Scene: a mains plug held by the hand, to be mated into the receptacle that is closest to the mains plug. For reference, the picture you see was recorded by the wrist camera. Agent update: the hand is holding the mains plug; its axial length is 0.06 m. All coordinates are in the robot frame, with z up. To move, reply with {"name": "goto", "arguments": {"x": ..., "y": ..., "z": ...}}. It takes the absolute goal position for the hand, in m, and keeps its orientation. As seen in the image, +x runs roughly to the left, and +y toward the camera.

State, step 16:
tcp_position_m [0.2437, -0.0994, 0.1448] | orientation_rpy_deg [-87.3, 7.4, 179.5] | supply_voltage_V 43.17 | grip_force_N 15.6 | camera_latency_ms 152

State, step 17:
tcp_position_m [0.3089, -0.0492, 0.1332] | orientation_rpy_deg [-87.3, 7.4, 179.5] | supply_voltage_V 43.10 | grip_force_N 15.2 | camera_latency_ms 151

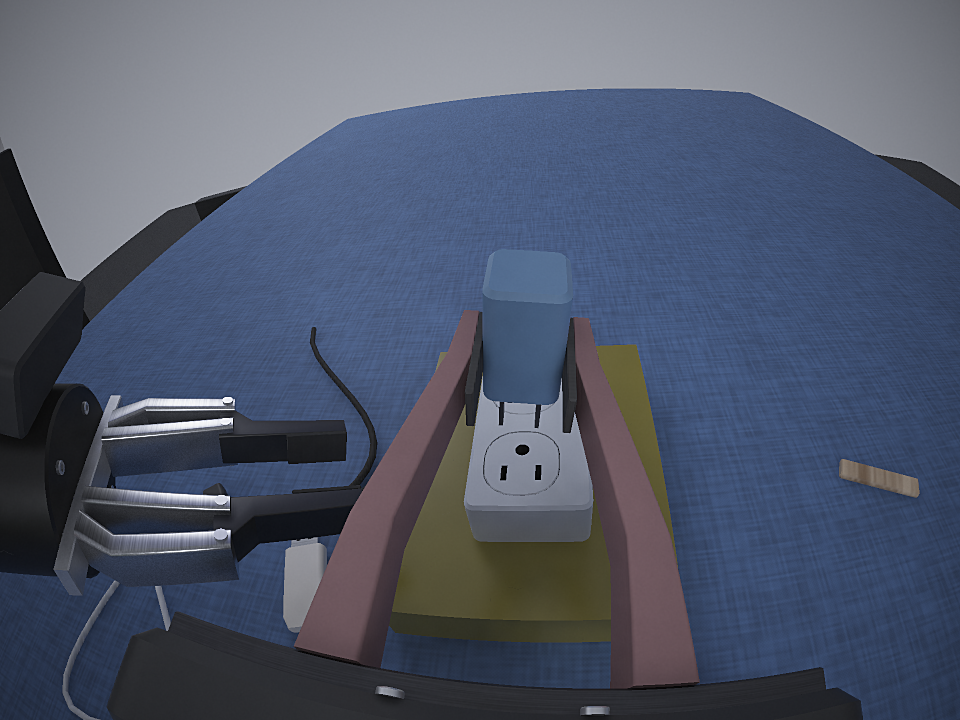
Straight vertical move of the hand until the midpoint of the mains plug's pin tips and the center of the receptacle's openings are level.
{"name": "goto", "arguments": {"x": 0.3089, "y": -0.0492, "z": 0.1173}}

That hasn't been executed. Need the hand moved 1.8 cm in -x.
{"name": "goto", "arguments": {"x": 0.2909, "y": -0.0492, "z": 0.1332}}

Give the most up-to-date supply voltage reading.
43.10 V

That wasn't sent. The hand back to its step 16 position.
{"name": "goto", "arguments": {"x": 0.2437, "y": -0.0994, "z": 0.1448}}
